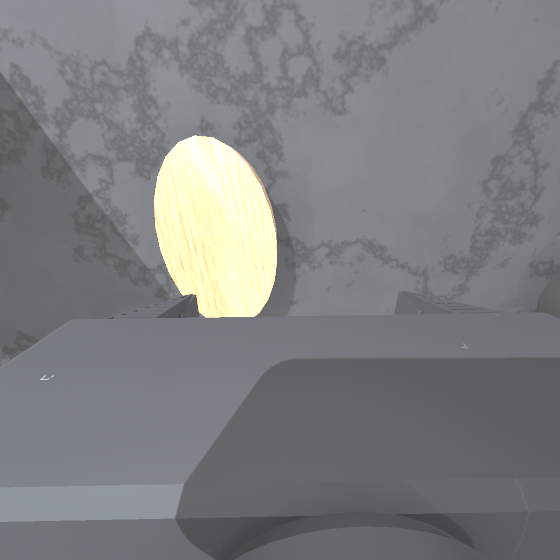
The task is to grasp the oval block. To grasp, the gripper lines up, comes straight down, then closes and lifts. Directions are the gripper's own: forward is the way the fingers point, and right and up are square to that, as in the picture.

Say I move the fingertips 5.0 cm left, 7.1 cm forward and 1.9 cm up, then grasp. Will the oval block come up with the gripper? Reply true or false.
true
